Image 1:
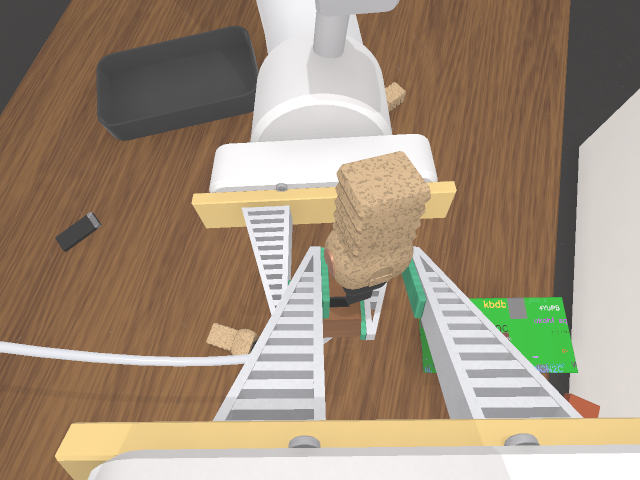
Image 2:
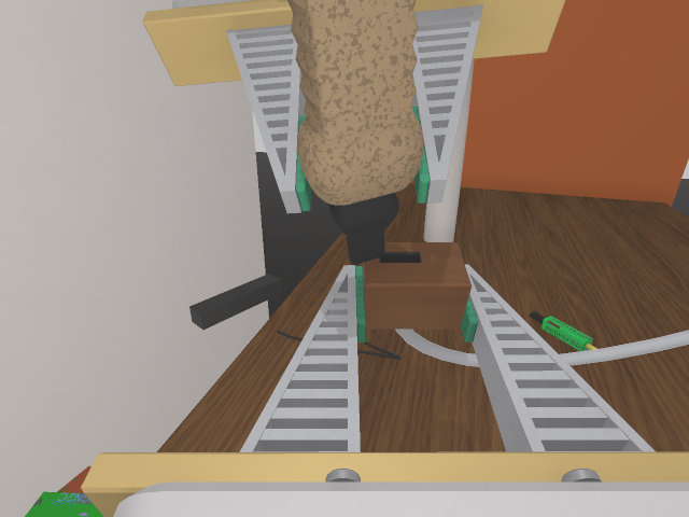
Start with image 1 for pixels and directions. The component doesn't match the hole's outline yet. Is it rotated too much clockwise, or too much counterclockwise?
It's rotated too much counterclockwise.

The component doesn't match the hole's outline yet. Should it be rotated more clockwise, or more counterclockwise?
It should be rotated more clockwise.

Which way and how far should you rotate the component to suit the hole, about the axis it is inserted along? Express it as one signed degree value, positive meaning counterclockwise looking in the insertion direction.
-19°

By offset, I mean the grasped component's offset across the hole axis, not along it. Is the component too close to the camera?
No.

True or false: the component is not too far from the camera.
False

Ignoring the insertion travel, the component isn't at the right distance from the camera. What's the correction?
Bring it closer to the camera.

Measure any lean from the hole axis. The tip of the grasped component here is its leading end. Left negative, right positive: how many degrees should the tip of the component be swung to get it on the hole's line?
4°

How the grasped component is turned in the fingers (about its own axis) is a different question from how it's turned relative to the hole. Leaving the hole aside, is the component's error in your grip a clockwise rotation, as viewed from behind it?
No

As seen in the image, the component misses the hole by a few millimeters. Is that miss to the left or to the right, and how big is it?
To the right, 8.1 mm

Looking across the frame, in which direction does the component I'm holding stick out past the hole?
To the right.
